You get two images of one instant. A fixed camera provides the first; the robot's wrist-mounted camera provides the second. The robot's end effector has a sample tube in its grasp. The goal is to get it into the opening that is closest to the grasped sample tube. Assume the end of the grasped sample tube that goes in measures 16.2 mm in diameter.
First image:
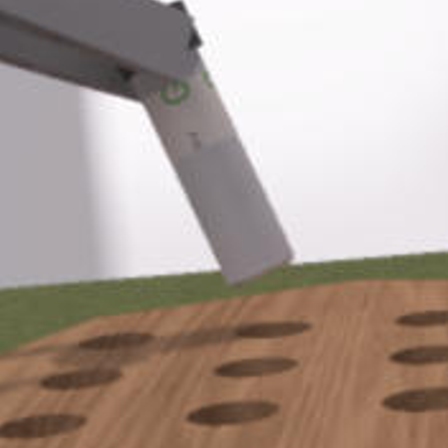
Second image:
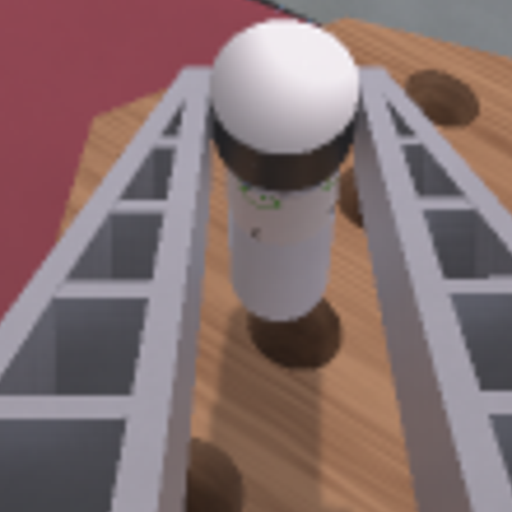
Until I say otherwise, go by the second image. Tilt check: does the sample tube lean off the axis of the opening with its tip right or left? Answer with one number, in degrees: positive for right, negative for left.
7
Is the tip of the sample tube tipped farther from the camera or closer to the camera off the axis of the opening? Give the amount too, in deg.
Farther, 20°
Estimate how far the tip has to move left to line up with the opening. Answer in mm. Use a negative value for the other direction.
-5
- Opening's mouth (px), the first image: [274, 329]
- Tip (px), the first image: [263, 273]
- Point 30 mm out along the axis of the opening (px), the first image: [261, 193]
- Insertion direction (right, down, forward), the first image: [0.08, 0.99, 0.14]
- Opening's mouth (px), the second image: [294, 326]
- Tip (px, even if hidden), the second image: [279, 273]
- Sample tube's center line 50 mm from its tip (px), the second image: [283, 127]
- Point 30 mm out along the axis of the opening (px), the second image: [339, 208]
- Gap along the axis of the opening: 12 mm
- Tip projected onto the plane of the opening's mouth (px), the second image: [263, 317]
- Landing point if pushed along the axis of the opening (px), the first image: [268, 325]
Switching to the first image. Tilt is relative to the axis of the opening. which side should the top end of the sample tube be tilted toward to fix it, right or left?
right
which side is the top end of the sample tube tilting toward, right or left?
left
